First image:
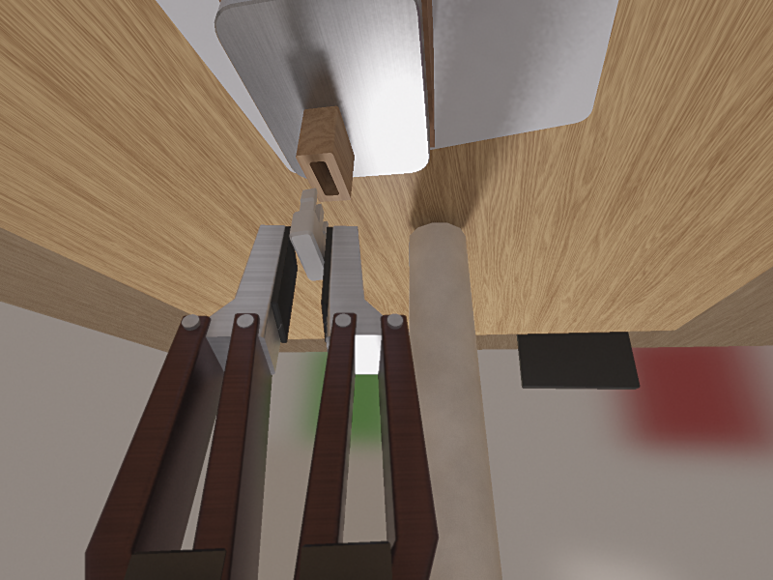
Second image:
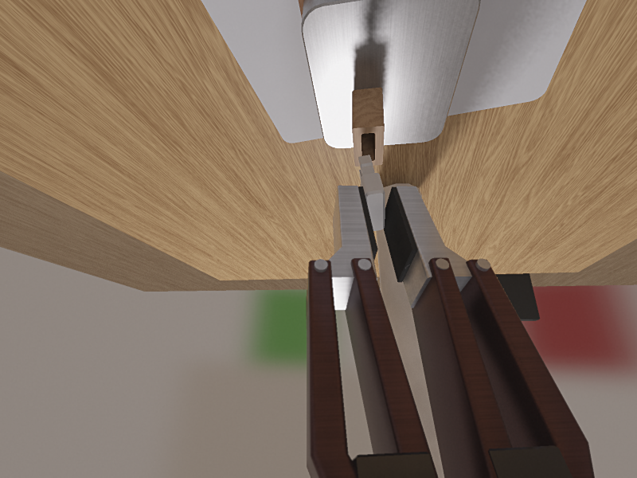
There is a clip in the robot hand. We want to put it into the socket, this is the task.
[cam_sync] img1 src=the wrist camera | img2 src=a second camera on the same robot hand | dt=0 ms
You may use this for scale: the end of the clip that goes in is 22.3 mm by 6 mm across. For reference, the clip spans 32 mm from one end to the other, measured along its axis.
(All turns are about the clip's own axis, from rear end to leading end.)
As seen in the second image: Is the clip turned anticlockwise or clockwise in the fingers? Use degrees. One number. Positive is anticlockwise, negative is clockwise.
12
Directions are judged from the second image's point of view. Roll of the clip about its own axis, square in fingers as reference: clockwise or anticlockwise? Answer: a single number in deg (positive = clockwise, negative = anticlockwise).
-12
